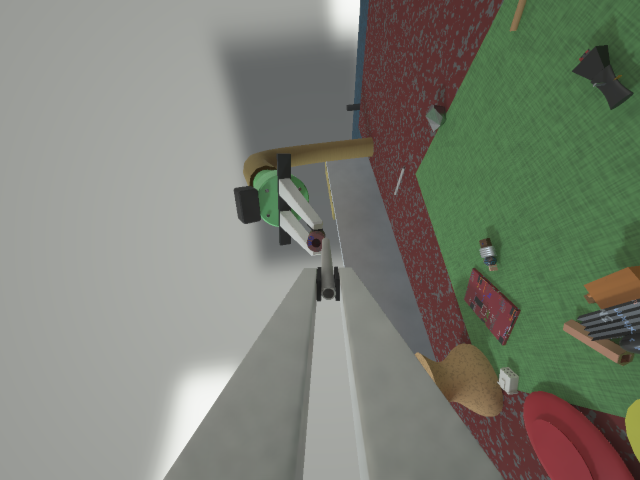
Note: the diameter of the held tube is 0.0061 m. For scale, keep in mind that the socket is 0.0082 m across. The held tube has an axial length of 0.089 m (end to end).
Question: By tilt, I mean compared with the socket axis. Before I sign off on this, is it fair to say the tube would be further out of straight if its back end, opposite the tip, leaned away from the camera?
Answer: No
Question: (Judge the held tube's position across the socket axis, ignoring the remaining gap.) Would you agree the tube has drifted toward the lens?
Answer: Yes
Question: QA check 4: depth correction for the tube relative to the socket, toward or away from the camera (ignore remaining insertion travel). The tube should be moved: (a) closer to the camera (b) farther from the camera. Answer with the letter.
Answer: b
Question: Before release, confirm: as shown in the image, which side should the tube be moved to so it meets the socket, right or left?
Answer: Left
